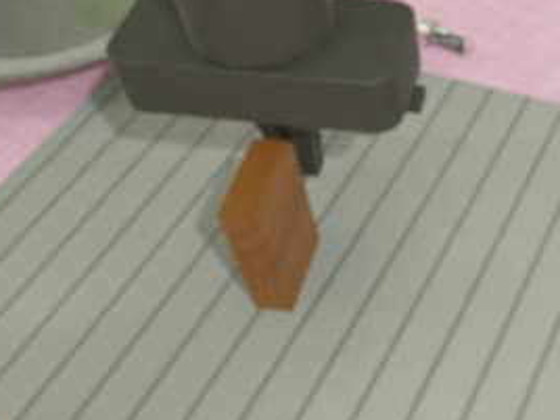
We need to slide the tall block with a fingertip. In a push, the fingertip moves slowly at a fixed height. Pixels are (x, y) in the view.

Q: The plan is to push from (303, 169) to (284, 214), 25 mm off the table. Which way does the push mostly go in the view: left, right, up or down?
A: down

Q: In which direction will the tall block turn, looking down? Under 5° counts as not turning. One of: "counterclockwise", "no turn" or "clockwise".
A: no turn
